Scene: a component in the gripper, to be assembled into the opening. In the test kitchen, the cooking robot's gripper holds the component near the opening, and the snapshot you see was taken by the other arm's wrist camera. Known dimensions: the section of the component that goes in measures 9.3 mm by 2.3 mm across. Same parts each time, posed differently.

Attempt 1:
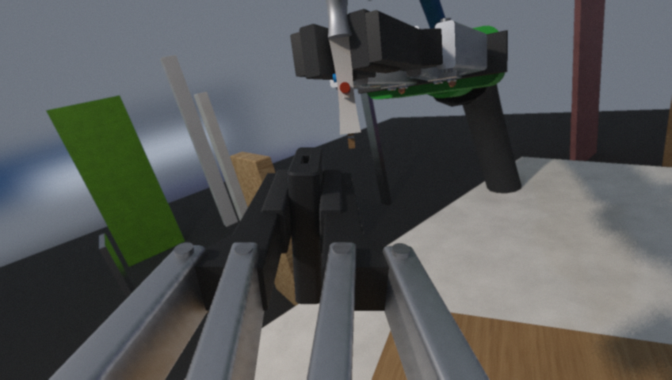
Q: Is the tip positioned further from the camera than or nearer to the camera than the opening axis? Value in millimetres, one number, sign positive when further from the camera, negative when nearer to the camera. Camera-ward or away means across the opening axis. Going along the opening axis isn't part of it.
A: +7.6

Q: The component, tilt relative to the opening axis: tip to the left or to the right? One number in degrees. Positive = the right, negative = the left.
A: +7

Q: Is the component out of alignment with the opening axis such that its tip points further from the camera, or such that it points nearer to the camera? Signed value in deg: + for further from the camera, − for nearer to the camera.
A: -10
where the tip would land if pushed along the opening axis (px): (352, 152)

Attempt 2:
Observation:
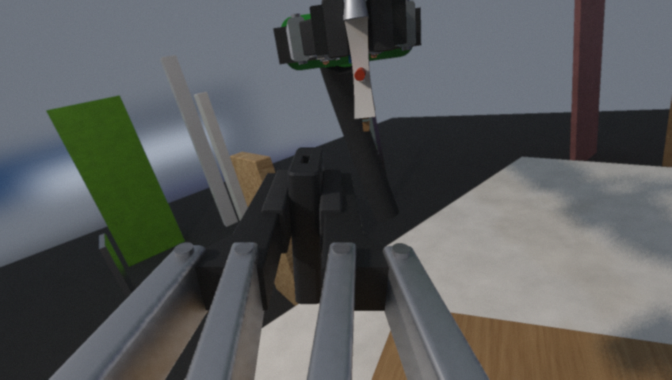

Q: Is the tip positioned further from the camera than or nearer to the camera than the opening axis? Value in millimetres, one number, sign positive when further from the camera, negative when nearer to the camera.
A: +12.2

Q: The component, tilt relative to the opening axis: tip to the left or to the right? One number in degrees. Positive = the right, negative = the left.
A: +7

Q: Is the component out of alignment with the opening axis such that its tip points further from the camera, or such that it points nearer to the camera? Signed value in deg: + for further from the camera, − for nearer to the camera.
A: 0
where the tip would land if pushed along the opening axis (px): (365, 149)

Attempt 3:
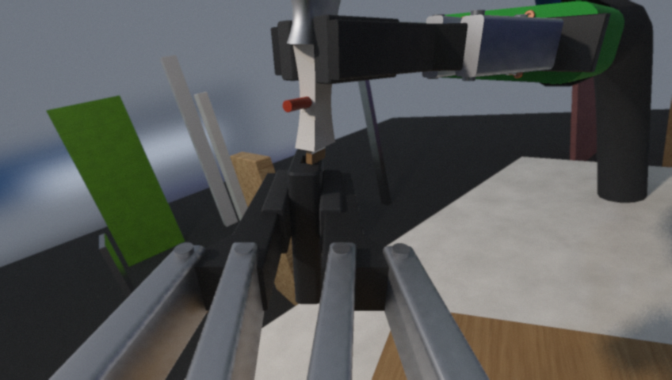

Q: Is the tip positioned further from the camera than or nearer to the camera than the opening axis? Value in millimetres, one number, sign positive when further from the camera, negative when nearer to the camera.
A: -3.1

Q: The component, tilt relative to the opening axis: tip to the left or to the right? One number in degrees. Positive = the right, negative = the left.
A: -2
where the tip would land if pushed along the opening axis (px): (315, 161)

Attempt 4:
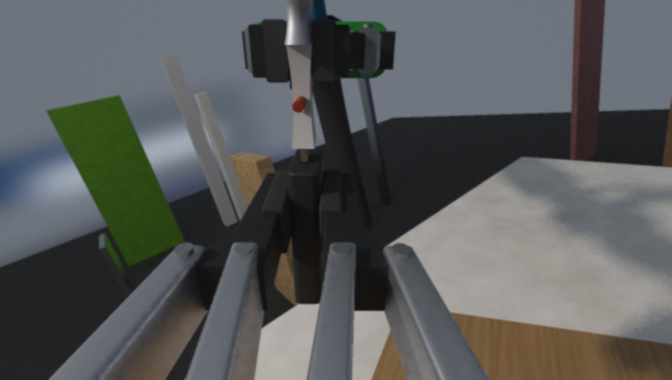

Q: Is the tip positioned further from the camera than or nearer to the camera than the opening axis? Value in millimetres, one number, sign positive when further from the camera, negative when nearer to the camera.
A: 0.0

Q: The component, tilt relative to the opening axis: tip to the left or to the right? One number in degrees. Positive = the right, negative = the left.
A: 0

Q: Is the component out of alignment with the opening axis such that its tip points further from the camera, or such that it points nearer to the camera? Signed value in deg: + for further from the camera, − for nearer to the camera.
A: 0
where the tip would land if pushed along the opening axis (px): (305, 158)

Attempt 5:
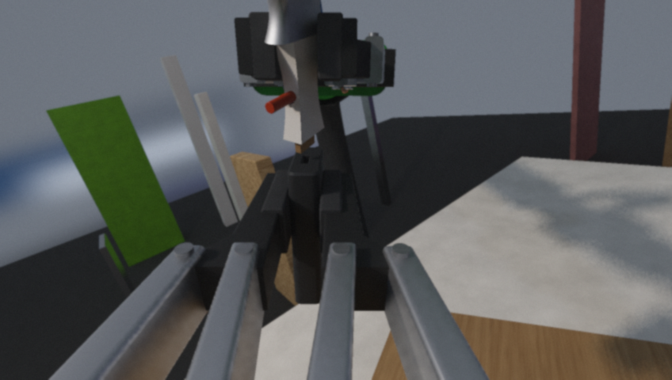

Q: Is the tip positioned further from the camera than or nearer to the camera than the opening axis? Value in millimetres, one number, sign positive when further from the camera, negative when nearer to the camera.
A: +1.7

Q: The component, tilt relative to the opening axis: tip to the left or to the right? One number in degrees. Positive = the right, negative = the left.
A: +2

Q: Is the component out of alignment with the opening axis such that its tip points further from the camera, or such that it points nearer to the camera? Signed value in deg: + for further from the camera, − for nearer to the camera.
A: +13
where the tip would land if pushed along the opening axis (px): (305, 157)

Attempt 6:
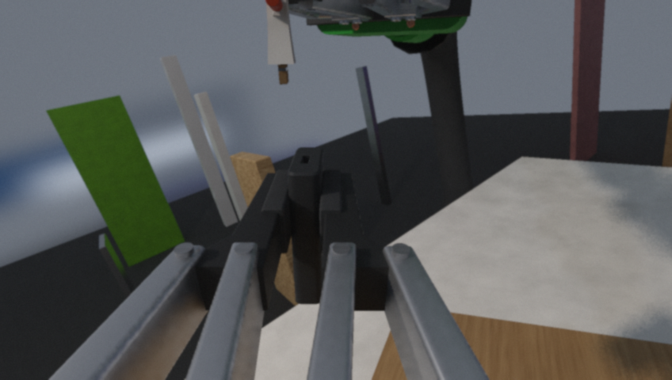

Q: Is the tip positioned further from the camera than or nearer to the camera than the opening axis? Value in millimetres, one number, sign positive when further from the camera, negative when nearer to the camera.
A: -4.7

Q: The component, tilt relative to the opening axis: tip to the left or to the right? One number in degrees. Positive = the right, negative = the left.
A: +1

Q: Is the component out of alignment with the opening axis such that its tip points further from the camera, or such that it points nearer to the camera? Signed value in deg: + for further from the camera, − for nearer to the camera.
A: 0
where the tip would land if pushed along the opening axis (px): (289, 163)

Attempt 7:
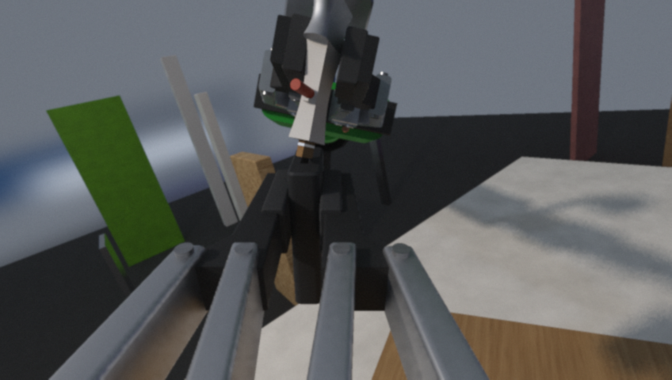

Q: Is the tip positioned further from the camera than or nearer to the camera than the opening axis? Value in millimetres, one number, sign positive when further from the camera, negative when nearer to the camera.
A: -3.6

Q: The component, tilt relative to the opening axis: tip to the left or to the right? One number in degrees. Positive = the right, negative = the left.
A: -13

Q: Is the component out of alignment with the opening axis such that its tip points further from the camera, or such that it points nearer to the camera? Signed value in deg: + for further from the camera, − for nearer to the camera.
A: -17
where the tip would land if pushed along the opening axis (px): (304, 162)

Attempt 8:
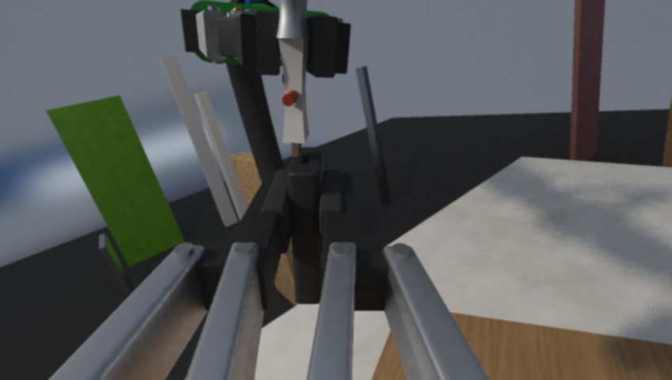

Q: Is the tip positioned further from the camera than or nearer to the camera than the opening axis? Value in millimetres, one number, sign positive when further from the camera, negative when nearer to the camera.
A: +1.2

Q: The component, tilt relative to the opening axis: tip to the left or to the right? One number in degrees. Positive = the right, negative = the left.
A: -1
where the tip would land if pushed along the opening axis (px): (297, 158)
